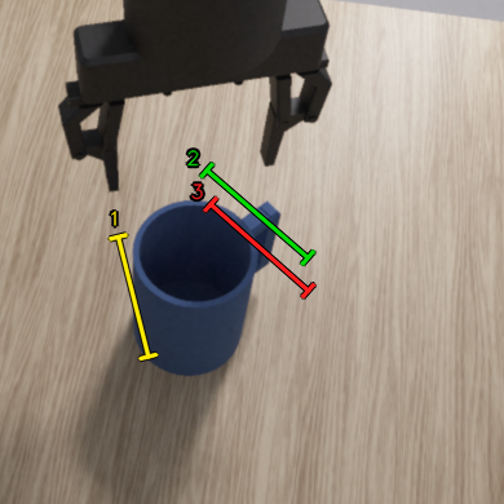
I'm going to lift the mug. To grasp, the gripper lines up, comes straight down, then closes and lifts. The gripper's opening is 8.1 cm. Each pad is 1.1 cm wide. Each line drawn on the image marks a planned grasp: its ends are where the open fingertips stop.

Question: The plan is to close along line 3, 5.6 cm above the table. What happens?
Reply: It's held firmly, and lifts cleanly.
